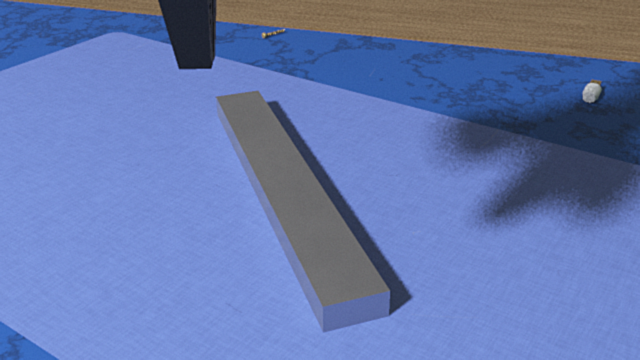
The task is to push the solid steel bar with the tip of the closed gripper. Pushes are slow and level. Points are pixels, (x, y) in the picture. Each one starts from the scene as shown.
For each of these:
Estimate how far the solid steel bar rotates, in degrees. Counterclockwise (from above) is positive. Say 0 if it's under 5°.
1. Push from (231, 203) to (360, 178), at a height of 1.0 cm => 29
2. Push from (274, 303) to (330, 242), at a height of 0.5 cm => 13
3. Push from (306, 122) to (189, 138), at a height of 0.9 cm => 27
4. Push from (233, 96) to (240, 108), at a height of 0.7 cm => 0
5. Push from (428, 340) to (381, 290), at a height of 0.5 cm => 0
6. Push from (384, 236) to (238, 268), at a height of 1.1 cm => -26
